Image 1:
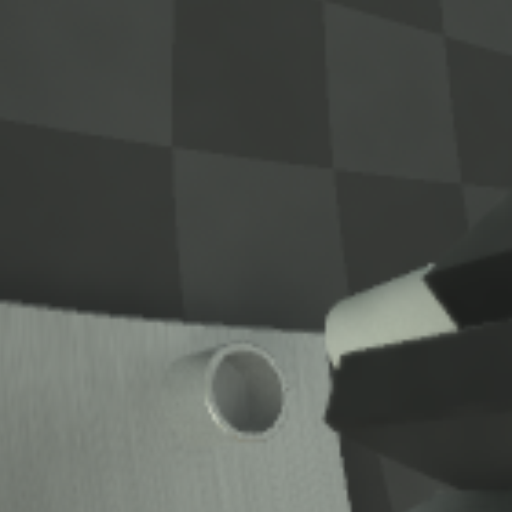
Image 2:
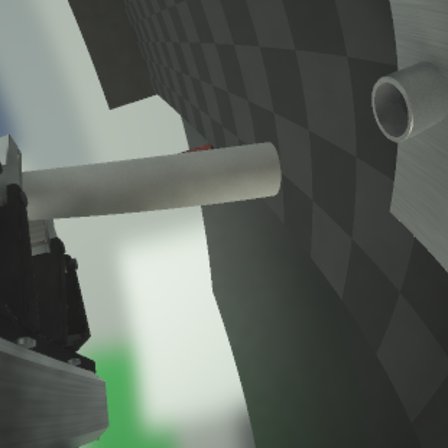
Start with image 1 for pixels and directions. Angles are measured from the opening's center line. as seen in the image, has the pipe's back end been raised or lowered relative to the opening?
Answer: it's been raised.
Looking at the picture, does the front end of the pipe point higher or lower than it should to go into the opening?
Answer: lower
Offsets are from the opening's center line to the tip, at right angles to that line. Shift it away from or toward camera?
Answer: Away
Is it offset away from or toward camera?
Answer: Toward
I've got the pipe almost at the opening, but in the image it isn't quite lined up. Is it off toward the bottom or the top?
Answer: top
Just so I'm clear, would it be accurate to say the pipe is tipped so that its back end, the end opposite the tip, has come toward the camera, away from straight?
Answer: No
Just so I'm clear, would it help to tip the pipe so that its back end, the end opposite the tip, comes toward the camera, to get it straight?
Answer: Yes
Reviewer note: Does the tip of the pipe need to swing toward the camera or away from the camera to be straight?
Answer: The tip needs to swing 9.5° away from the camera.
